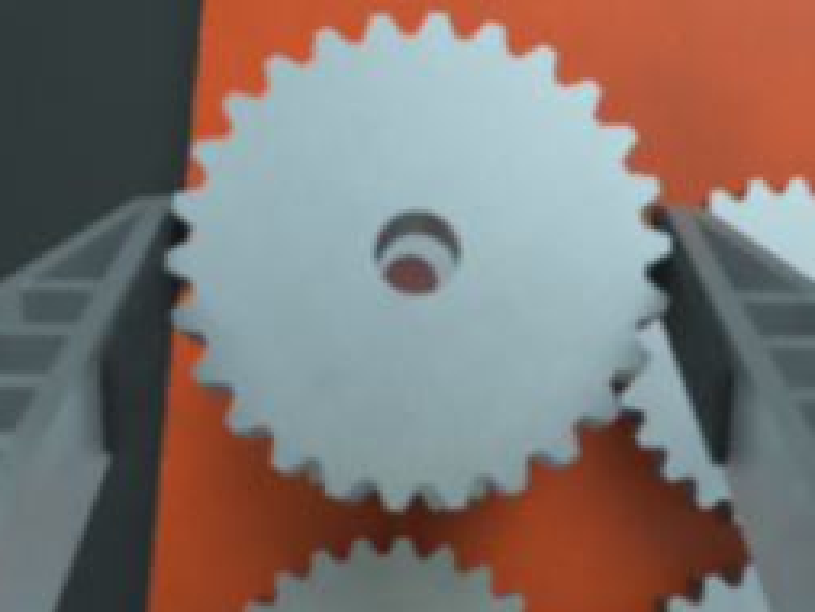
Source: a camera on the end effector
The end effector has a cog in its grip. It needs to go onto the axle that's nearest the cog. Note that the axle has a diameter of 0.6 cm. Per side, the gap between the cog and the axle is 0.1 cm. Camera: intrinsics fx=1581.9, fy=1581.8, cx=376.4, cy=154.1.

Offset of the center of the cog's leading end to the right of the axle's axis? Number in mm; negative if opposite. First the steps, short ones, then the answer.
Leading end at (417, 273), axle at (409, 282)
Gap along the axis ≈ 7.3 mm
Pushed straight on, it lands at (416, 284)
Its miss has a component of 7.2 px right
Scale that way ≈ 9.47 px/mm
Offset = 7.2 / 9.47 = 0.8 mm
Final answer: 0.8

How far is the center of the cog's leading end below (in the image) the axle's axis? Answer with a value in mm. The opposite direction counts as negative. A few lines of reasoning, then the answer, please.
Leading end at (417, 273), axle at (409, 282)
Gap along the axis ≈ 7.3 mm
Pushed straight on, it lands at (416, 284)
Its miss has a component of 1.3 px toward the bottom of the picture
Scale that way ≈ 9.4 px/mm
Offset = 1.3 / 9.4 = 0.1 mm
Final answer: 0.1

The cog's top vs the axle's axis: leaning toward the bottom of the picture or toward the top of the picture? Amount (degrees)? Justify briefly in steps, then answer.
Leading end at (417, 273)
10 mm back along its center line: (417, 257)
If it were straight, that would be at (417, 258)
The difference has a component of 0.1 px toward the top of the picture
At about 10.42 px/mm, that's 0.1 / 10.42 = 0.0 mm
Its top leans asin(0.0 / 10) = 0° that way
Final answer: 0 degrees
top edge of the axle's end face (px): (409, 254)
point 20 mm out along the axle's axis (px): (409, 251)
